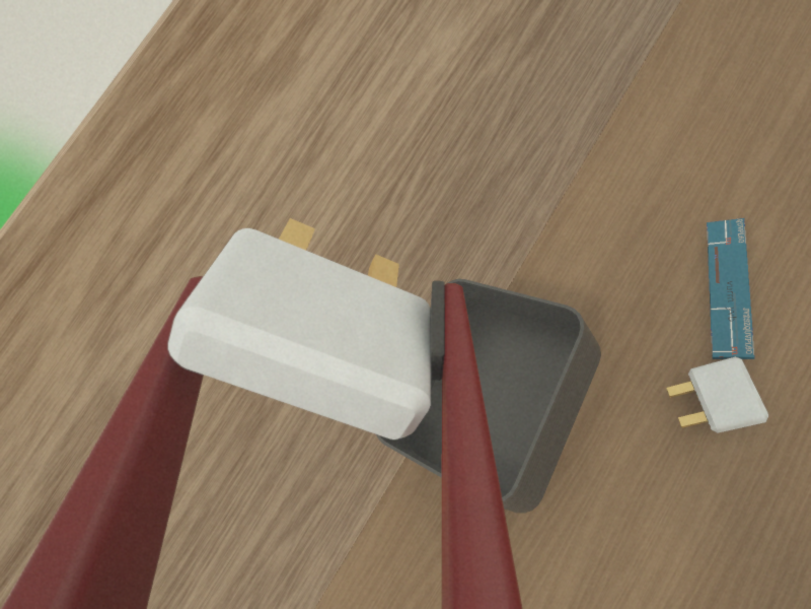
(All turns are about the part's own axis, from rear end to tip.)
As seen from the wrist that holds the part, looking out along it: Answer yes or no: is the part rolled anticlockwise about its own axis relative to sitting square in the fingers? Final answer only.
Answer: no
